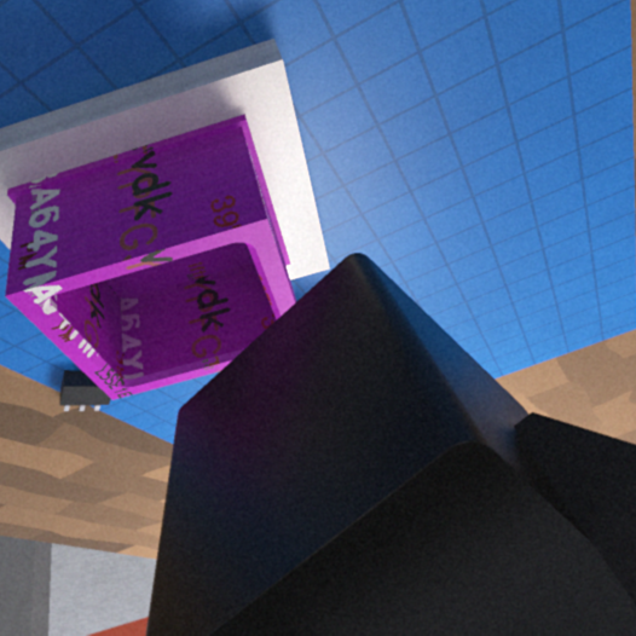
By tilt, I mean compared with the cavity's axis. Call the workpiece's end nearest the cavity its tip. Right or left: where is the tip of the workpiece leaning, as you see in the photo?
right
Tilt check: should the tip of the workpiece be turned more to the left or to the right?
left
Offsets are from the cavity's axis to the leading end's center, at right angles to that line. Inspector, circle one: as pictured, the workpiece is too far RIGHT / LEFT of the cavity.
Right
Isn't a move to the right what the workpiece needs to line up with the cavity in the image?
No
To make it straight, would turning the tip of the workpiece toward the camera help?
Yes
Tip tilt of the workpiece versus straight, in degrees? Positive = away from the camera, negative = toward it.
+33°
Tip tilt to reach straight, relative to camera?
33° toward the camera.
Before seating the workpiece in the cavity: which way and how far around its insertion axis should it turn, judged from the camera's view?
clockwise 29°
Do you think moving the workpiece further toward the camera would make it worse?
Yes
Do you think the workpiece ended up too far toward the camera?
Yes
